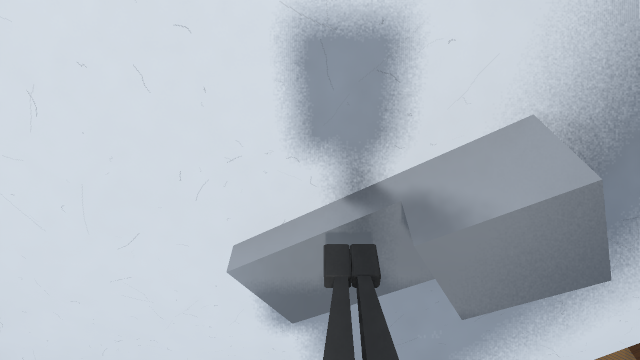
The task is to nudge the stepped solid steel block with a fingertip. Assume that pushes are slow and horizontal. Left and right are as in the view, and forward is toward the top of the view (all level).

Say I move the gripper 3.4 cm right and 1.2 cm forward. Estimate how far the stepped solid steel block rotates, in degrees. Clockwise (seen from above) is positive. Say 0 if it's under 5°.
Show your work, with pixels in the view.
The push goes from (349, 249) to (443, 228).
In the view, it goes mostly right.
The center of mass is at (423, 240). Projected to the push's height, it's at (430, 264).
The push's line passes above the center of mass.
Pushing right, above the center of mass, turns it clockwise.
Answer: 12
